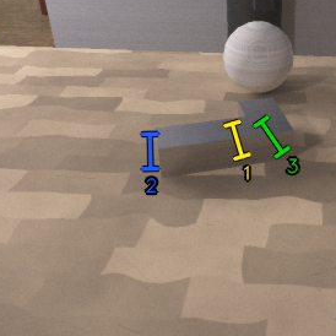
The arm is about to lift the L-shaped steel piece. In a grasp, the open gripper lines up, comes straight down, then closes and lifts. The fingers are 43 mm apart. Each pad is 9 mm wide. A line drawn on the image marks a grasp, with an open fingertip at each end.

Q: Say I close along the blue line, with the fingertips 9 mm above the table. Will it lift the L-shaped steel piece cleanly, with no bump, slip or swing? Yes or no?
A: No
